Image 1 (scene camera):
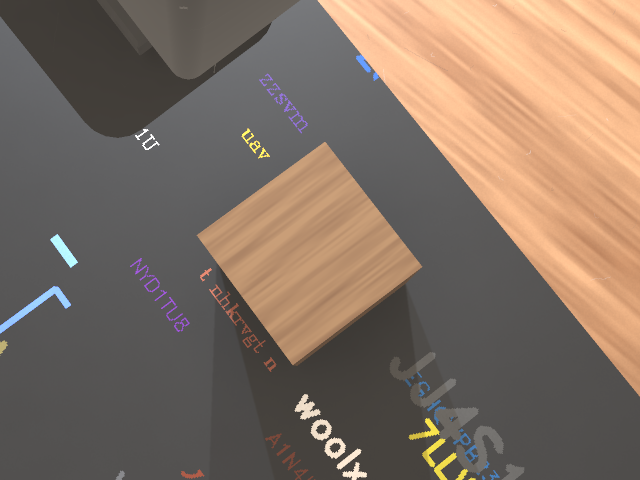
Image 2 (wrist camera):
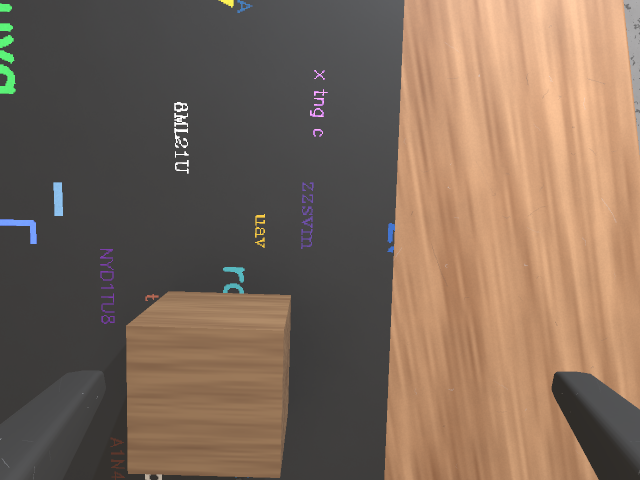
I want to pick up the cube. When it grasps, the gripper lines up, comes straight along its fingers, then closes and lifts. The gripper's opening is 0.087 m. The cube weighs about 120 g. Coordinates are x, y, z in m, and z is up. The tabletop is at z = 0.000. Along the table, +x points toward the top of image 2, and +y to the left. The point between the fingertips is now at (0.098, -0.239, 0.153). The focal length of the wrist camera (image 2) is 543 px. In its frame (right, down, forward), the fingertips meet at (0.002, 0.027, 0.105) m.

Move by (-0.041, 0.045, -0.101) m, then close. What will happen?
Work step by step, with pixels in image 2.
Open fingertips: (95, 381) and (319, 382)
Their height above the table: 0.051 m
Way in: clear.
The fingers overlap it by 0.008 m from their tips.
Width at the pads: 0.057 m
Once gripped, the pads press on it head-on.
Weight: about 120 g
Center of mass: (218, 374)
The pads can hold that.
Answer: It's held firmly, and lifts cleanly.

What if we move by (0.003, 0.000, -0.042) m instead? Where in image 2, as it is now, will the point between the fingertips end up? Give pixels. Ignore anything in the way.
(325, 309)
